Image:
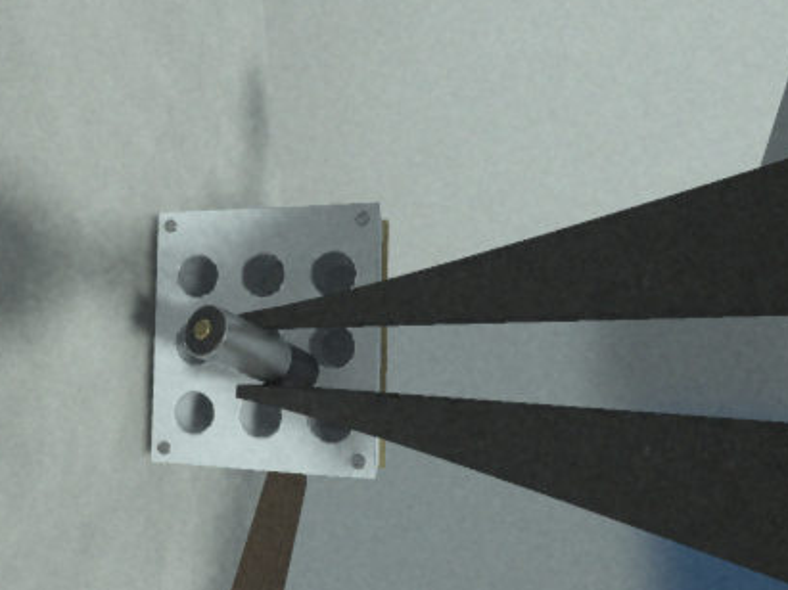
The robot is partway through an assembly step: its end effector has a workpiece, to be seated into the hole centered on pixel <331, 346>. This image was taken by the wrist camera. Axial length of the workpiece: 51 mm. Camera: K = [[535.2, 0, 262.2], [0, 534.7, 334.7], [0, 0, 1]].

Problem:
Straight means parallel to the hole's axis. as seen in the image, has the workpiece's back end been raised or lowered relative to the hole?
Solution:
it's been raised.

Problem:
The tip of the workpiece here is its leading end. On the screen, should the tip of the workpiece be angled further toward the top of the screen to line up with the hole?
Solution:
Yes

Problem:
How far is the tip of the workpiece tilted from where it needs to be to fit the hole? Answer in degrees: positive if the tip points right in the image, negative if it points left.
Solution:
+19°

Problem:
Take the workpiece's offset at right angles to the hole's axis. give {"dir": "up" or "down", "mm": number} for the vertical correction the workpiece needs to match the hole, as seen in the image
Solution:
{"dir": "up", "mm": 8.8}

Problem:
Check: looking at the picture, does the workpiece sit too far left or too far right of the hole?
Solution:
Too far left
